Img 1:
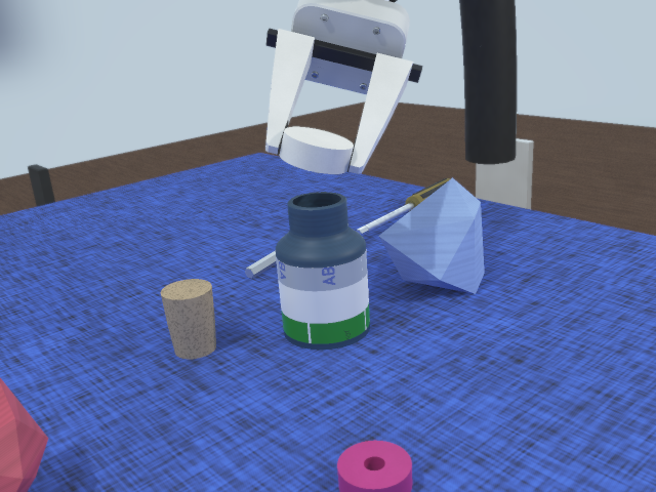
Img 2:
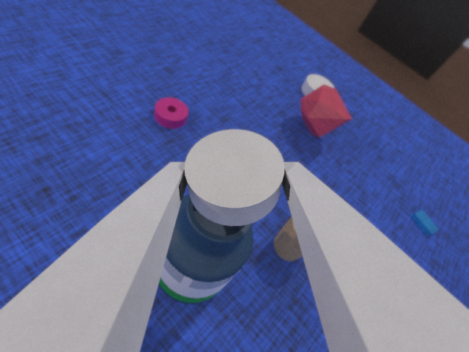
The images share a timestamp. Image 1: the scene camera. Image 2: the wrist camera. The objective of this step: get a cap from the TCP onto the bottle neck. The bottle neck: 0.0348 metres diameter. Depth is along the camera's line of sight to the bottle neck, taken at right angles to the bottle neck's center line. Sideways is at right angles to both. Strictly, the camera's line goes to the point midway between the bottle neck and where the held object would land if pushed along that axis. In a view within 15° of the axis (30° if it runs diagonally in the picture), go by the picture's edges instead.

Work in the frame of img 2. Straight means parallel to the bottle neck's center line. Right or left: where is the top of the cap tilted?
left
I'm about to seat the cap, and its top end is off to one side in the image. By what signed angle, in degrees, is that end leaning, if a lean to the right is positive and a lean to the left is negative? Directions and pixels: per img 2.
-15°
